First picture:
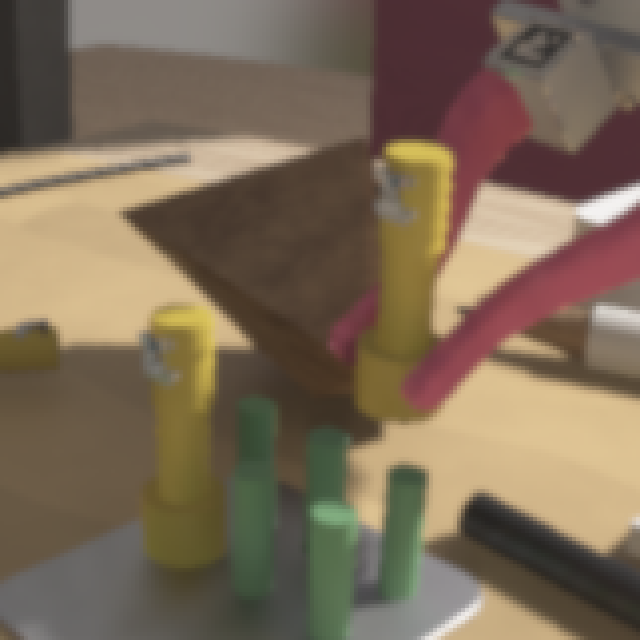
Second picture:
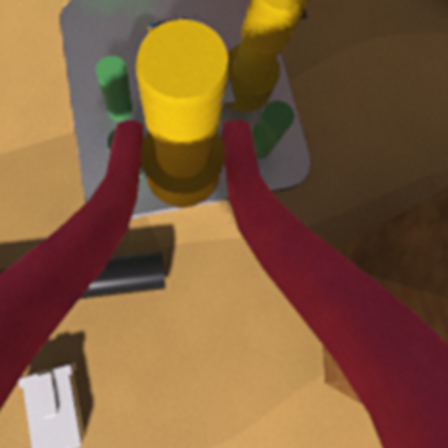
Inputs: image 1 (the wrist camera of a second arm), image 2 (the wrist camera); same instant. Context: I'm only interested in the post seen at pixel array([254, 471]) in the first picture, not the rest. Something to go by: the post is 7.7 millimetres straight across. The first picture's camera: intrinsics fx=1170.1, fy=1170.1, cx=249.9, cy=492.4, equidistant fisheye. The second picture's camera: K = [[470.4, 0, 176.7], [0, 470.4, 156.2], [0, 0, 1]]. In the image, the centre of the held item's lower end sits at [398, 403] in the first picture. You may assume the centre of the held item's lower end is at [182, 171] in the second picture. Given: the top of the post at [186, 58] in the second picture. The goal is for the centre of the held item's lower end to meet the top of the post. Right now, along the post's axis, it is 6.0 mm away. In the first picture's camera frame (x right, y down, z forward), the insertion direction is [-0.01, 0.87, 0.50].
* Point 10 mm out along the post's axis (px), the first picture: [255, 419]
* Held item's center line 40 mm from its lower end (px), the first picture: [414, 197]
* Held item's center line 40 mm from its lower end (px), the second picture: [182, 88]
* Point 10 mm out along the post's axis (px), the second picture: [189, 36]
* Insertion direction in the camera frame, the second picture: [-0.03, 0.29, 0.96]
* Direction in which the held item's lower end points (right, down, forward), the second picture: [0.01, 0.32, 0.95]
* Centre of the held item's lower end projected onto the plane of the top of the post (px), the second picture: [181, 177]
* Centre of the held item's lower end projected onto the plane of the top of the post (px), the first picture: [396, 432]
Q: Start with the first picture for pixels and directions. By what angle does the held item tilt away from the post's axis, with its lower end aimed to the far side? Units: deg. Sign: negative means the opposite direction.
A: +3
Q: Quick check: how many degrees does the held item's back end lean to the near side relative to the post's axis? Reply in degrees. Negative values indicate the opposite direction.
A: +3
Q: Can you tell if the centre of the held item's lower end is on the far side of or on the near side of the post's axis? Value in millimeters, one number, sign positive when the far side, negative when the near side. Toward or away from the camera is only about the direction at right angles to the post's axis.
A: +17.9
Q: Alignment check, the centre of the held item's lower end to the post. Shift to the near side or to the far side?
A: Near side
